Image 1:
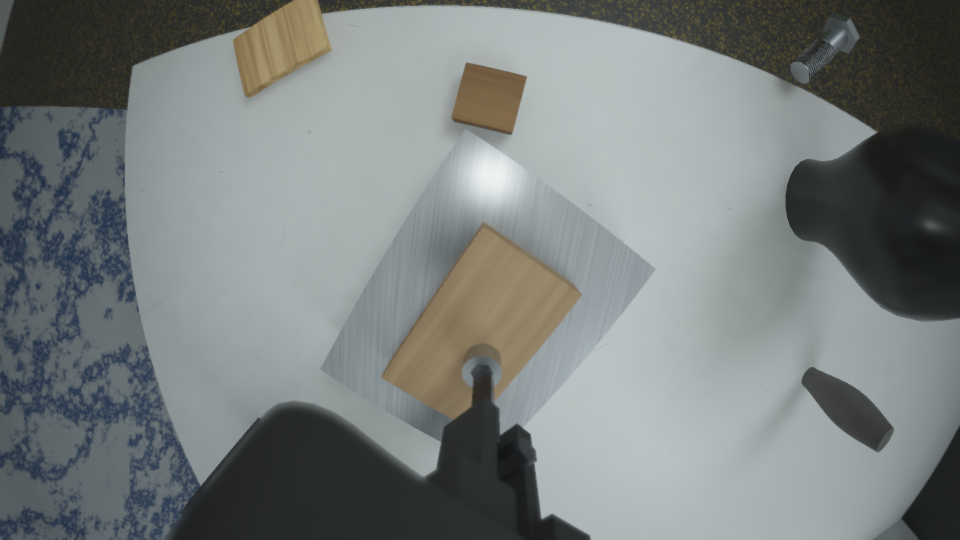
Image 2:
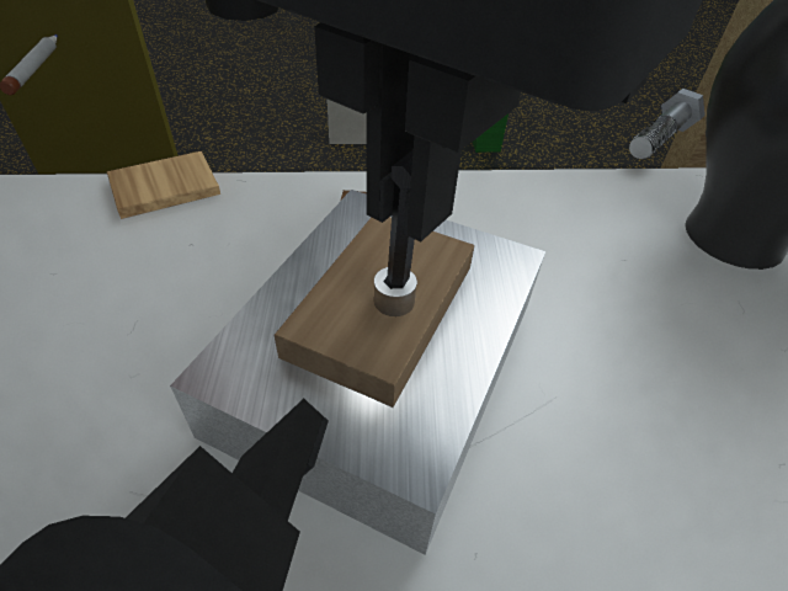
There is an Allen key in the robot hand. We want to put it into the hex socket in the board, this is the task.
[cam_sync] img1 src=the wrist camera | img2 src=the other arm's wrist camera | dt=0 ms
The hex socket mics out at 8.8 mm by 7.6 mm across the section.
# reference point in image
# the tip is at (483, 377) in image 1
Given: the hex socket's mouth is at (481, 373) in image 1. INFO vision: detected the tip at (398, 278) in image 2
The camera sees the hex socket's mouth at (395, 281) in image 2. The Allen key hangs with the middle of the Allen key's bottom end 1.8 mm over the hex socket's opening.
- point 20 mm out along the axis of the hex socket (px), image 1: (480, 404)
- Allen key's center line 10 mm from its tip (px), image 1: (483, 394)
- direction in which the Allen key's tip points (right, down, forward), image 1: [0.02, -0.34, 0.94]
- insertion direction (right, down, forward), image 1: [0.03, -0.25, 0.97]
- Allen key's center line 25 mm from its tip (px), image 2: (403, 226)
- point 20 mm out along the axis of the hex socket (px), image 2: (398, 237)
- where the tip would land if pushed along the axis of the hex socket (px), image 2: (397, 281)
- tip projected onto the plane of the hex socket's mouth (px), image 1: (483, 374)
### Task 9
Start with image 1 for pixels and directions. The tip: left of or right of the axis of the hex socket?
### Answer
right
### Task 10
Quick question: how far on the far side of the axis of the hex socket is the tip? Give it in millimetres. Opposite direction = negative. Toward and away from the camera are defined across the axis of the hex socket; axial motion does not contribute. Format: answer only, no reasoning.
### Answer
0
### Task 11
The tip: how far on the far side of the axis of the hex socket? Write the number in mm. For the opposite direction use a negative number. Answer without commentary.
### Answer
0
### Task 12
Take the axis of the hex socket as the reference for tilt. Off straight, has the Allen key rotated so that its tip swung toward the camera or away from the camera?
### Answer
Toward the camera
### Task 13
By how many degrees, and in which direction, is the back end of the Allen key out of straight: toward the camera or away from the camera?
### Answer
5°, away from the camera
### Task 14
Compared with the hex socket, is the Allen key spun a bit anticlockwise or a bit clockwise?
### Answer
clockwise
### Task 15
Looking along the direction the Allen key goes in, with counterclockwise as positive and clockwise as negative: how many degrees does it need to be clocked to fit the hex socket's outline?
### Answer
11°
